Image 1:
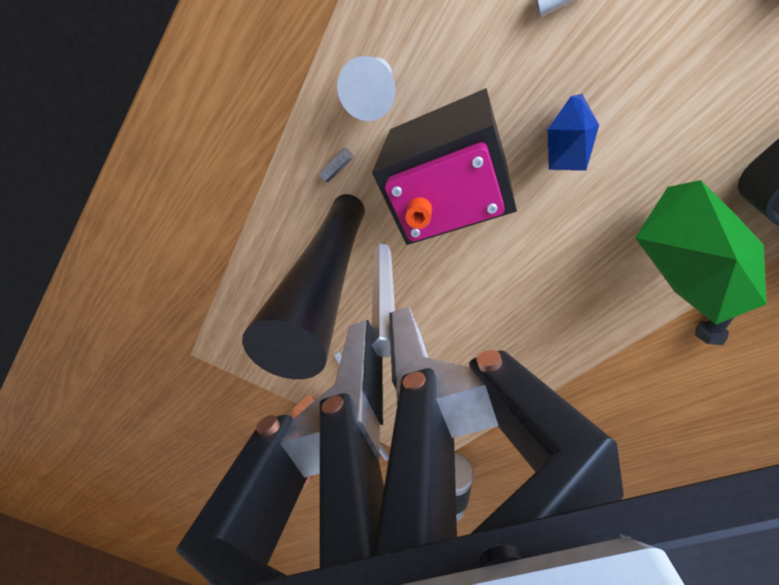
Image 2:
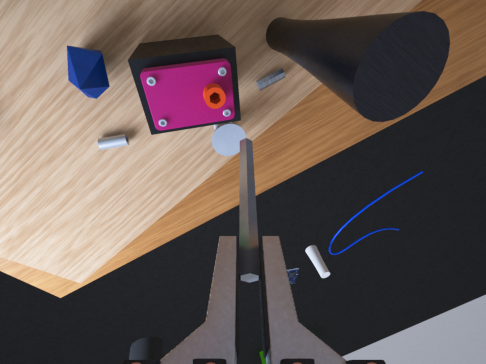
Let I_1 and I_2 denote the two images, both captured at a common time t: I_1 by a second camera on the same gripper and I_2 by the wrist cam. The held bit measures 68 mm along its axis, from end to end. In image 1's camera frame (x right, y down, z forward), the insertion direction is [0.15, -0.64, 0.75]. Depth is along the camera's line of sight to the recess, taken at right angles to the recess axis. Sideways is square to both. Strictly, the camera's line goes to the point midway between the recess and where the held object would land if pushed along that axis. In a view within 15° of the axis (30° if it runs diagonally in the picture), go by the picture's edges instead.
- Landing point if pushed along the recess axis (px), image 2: (230, 113)
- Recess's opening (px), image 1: (418, 217)
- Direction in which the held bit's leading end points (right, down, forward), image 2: [0.00, -0.70, 0.71]
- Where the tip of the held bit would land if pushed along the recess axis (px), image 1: (395, 204)

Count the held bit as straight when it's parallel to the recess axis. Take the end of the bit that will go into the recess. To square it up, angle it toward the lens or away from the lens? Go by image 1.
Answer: Toward the lens

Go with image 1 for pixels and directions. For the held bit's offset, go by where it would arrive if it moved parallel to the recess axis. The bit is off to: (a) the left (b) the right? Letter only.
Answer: a
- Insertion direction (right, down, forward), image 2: [-0.22, -0.58, 0.78]
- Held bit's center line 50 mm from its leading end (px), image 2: (248, 226)
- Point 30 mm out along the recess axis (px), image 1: (412, 251)
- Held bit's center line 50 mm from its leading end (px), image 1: (383, 312)
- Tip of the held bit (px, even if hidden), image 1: (382, 250)
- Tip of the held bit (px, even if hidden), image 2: (245, 143)

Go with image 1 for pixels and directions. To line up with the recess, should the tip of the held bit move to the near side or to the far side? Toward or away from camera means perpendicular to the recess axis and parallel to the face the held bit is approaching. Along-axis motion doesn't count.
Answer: Far side

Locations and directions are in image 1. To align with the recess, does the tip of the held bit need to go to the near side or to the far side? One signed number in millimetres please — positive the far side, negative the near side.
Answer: 4

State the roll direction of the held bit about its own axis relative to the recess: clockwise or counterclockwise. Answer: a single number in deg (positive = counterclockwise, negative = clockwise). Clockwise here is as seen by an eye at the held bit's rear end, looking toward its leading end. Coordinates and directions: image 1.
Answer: -3

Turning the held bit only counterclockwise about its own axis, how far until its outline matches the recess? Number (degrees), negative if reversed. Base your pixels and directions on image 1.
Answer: 3
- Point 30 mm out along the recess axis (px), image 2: (223, 117)
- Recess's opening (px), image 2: (215, 98)

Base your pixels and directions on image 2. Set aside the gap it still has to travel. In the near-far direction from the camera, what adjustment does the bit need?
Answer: Move it nearer the camera.

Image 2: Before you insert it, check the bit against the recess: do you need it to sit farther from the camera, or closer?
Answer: Closer
